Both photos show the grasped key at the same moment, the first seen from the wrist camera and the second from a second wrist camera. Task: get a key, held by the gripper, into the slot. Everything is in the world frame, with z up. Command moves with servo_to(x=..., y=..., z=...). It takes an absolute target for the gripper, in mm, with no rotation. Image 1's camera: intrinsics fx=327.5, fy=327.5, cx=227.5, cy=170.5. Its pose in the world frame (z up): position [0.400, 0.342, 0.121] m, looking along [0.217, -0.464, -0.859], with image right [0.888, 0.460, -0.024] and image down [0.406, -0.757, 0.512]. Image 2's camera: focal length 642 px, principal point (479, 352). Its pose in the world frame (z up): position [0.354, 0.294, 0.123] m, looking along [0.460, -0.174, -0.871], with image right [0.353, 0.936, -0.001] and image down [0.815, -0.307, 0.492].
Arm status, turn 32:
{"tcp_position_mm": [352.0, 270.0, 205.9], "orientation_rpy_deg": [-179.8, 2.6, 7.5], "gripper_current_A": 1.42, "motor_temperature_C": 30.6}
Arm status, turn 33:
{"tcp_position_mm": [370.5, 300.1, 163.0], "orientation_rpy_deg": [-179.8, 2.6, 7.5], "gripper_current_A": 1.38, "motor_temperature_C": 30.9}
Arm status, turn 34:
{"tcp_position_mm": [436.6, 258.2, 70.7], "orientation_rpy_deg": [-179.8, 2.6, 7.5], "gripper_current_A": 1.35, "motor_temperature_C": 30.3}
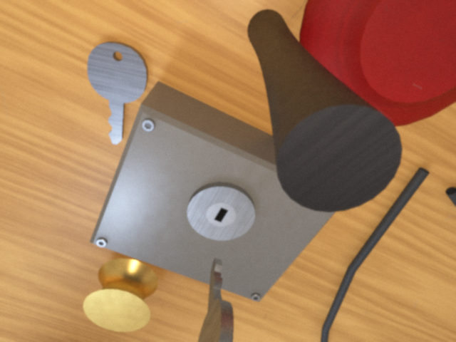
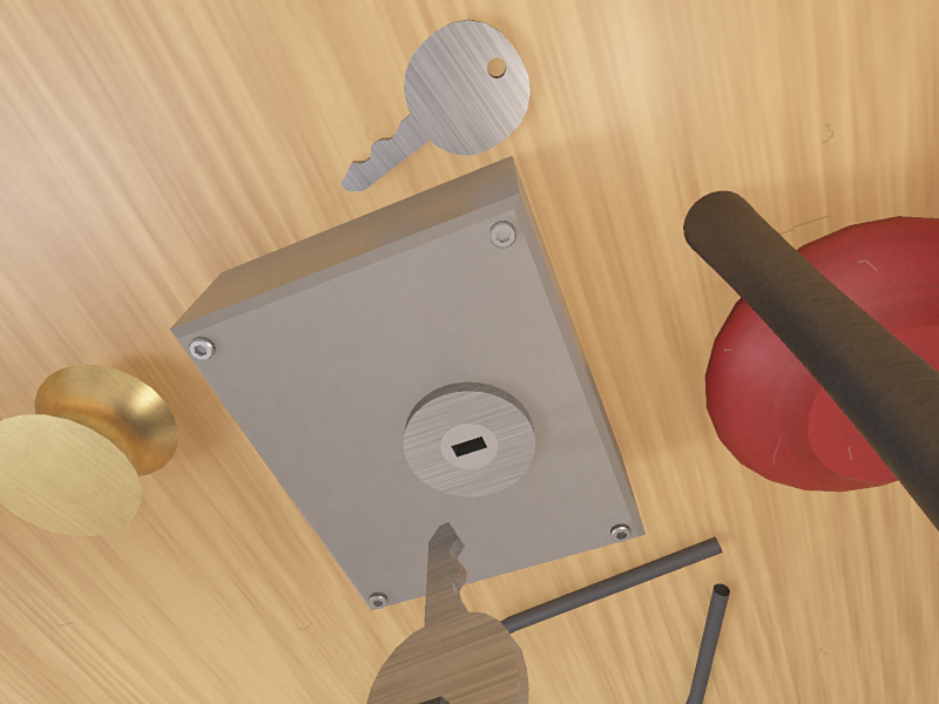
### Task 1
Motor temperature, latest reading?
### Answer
30.3 C

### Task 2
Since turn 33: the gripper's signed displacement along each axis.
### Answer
[66.1, -41.9, -92.3]

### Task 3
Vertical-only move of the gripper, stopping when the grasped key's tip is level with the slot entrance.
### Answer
servo_to(x=436.6, y=258.2, z=49.6)
